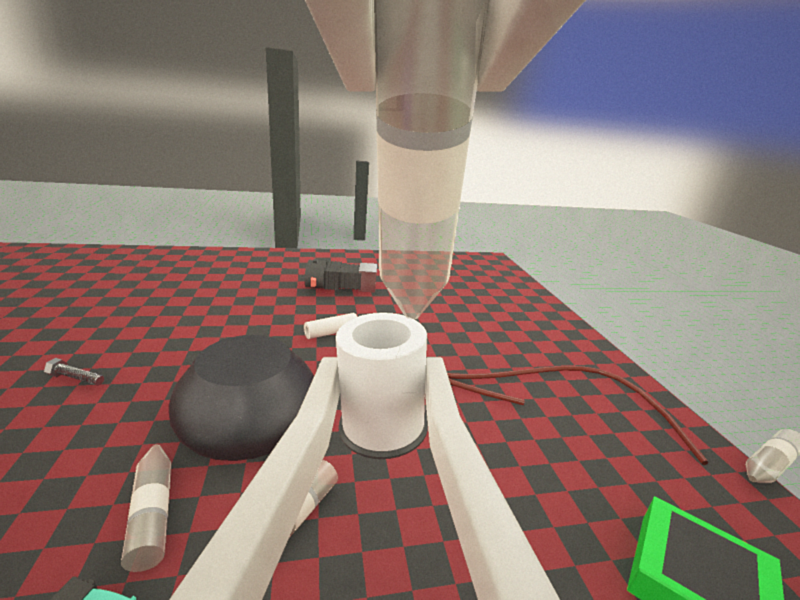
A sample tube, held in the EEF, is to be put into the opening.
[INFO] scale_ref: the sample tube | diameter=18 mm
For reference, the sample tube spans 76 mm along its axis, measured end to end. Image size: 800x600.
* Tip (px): [412, 313]
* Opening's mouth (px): [381, 333]
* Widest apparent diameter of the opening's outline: 59 px
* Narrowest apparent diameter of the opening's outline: 30 px
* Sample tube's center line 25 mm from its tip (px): [416, 245]
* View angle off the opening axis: 60°
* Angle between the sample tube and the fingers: 51°
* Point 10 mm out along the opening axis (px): [380, 304]
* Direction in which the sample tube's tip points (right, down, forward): [-0.02, 0.69, 0.72]
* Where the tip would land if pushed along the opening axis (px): [411, 345]
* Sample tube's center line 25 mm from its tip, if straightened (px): [413, 228]

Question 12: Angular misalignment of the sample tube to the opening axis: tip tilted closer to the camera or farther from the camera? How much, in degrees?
21° farther

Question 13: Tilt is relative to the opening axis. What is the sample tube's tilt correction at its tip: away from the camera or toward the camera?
The tip needs 21° toward the camera.

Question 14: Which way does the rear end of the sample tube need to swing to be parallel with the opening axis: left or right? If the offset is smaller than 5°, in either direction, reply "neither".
neither

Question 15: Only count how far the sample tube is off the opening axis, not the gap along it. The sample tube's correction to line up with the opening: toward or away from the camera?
Away

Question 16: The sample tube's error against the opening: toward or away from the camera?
Toward
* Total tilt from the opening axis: 21°
